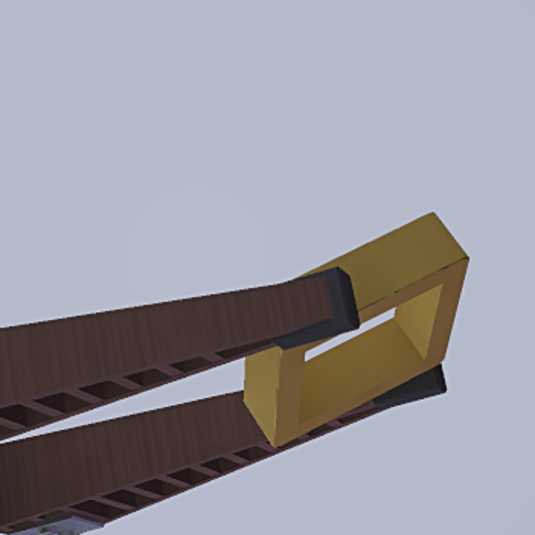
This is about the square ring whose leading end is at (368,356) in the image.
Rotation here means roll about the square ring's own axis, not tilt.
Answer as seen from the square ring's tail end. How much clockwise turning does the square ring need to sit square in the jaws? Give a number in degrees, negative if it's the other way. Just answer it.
27
